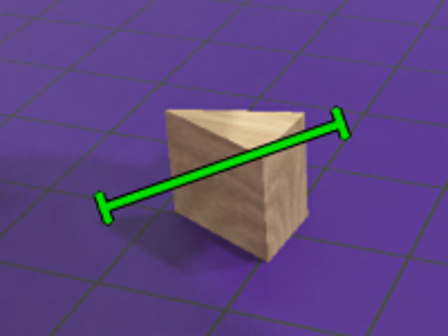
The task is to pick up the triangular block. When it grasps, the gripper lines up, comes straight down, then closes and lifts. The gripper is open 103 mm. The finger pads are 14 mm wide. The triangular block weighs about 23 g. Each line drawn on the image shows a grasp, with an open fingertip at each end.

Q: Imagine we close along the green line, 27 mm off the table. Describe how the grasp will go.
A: It's held firmly, and lifts cleanly.
